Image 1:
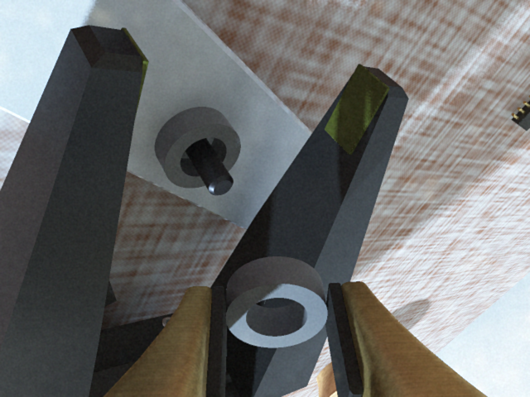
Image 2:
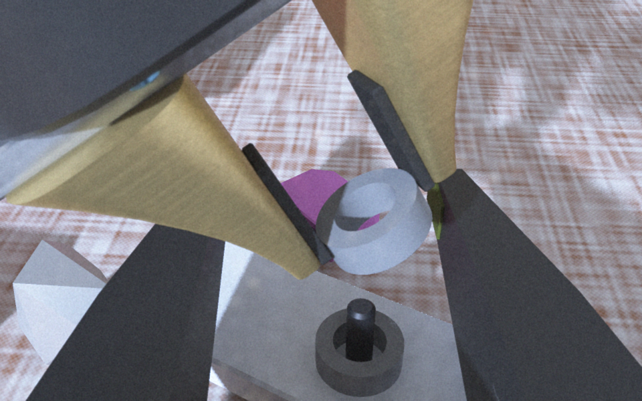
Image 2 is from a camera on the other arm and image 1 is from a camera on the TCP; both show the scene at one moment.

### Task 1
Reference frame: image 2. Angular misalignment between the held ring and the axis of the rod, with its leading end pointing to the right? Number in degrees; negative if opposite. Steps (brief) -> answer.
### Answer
Leading end at [381, 233]
10 mm back along its center line: [359, 197]
If it were straight, that would be at [384, 192]
The difference has a component of 25.1 px to the left
At about 5.4 px/mm, that's 25.1 / 5.4 = 4.6 mm
Its tail end leans asin(4.6 / 10) = 27° that way, so its leading end points to the right
=> 27
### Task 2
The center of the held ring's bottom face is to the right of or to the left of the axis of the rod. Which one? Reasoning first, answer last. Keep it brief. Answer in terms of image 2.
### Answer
Leading end at [381, 233], rod at [361, 306]
Gap along the axis ≈ 26.8 mm
Pushed straight on, it lands at [375, 326]
Its miss has a component of 15.0 px to the right
Scale that way ≈ 4.51 px/mm
Offset = 15.0 / 4.51 = 3.3 mm
=> Right
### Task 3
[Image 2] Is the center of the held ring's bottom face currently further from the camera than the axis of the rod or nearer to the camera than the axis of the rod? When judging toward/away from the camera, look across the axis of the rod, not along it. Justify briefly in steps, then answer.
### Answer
Image 2: leading end at [381, 233], rod at [361, 306]
Image 1: leading end at [274, 289], rod at [222, 187]
Let g be the gap along the axis, d the offset away from image 2's camera, and s the offset to the right in image 2
s ≈ 3.3 mm
In image 2 it looks 14.1 mm out along the axis: 0.69 g + 0.73 d - 0.01 s = 14.1
In image 1 it looks 24.9 mm out along the axis: 0.78 g - 0.41 d + 0.46 s = 24.9
Solving: g = 26.8 mm, d = -6.0 mm
=> Nearer
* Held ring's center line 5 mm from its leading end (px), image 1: [275, 307]
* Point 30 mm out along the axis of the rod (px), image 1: [283, 285]
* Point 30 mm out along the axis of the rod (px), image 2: [366, 201]
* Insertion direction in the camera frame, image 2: [0.01, 0.80, 0.60]
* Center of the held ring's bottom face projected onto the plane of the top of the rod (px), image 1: [223, 205]
